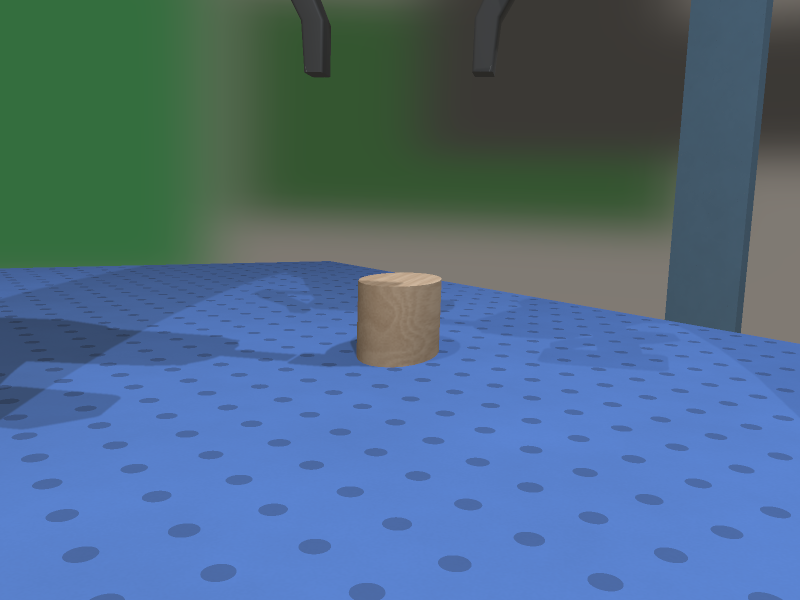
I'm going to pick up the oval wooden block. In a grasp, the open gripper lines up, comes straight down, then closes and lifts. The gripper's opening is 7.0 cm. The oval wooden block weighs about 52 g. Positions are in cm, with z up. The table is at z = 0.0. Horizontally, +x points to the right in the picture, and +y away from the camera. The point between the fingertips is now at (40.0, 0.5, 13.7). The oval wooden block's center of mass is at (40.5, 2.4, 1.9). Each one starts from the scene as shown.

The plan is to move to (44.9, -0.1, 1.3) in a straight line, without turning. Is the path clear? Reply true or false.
false

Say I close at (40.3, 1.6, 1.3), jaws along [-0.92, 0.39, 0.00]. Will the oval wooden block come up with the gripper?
Yes

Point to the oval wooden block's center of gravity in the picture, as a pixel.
(399, 315)

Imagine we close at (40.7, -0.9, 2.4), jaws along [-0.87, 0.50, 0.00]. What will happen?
It slips out as the fingers close.

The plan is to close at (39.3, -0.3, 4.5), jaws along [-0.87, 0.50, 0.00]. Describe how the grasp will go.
The fingers miss it, and close on air.

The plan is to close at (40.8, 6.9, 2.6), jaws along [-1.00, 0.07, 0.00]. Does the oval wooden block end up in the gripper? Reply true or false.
false

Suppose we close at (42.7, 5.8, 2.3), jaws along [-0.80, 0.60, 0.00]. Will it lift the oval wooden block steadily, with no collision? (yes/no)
no

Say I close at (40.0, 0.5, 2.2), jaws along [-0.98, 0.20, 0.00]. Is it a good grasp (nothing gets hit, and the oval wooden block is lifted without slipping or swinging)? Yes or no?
Yes

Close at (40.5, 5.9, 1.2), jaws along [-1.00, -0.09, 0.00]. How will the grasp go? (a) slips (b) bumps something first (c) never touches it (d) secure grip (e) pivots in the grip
a

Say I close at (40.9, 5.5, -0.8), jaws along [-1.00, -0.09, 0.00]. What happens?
A finger hits the table on the way in.
